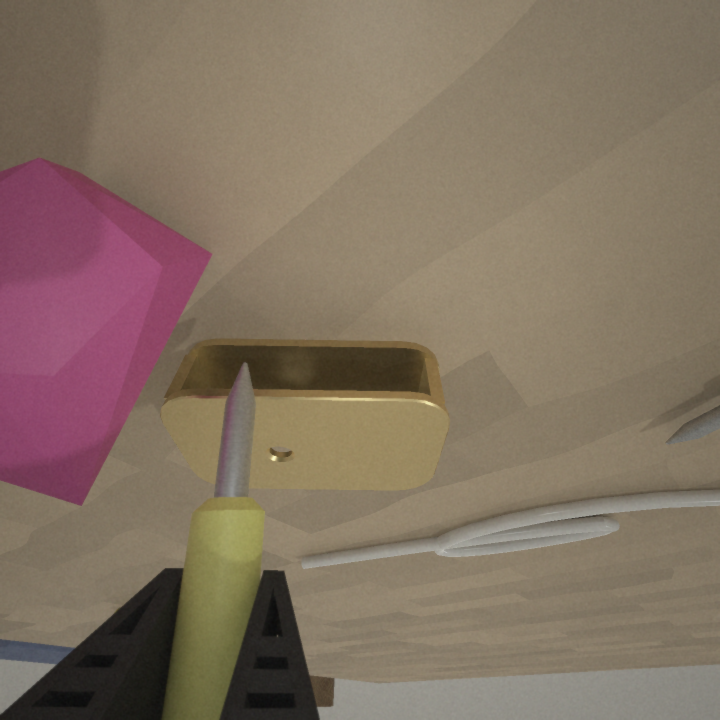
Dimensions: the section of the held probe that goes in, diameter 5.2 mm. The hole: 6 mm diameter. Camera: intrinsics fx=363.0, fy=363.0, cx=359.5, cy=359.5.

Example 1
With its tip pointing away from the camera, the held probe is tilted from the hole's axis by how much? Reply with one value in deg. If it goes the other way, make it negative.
-18
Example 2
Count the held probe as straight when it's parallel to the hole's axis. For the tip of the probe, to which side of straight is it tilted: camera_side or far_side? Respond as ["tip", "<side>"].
["tip", "camera_side"]
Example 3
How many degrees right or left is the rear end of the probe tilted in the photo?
9° right.
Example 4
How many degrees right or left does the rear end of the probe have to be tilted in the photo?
9° left.
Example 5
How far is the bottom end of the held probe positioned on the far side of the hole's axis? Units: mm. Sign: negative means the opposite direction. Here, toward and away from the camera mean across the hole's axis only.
-34
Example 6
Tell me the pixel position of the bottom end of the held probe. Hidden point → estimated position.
[245, 363]
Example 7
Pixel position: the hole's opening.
[280, 454]
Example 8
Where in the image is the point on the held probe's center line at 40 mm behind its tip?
[217, 620]
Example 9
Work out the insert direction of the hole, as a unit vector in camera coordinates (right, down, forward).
[0.01, -0.70, 0.71]
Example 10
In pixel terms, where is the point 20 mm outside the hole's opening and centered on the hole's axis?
[265, 534]
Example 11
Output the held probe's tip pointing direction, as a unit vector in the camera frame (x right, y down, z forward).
[-0.04, -0.90, 0.43]
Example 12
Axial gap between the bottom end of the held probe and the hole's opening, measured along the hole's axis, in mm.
2 mm
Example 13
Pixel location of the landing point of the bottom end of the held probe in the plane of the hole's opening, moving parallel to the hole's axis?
[247, 355]
